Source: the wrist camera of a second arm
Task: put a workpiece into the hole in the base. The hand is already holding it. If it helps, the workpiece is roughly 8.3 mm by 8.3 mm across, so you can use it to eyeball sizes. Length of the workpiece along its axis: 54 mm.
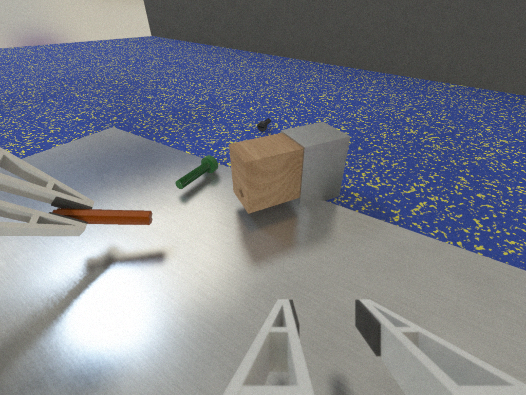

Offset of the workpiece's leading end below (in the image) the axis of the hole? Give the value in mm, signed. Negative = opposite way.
-1
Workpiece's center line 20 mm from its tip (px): [116, 217]
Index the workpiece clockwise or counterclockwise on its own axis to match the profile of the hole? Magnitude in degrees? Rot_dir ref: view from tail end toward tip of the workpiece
Unclear from this view: probably between 5.0 degrees clockwise and 30.0 degrees counterclockwise. I'd look again from closer, or from another side.
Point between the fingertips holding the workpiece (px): [87, 218]
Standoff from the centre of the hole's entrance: 59 mm
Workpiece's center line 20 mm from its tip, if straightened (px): [115, 227]
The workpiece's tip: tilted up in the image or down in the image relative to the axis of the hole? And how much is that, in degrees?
17.7 degrees down
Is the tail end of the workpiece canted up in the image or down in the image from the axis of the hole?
Up
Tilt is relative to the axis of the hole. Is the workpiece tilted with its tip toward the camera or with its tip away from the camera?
It's tilted 12.5° with its tip toward the camera.
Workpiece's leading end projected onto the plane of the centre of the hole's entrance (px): [240, 192]
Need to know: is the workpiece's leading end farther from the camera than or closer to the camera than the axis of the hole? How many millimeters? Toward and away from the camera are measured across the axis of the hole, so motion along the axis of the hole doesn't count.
Unclear from this view: probably between 4 mm closer and 8 mm farther. I'd look again from closer, or from another side.
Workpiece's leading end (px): [150, 217]
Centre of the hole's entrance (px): [241, 193]
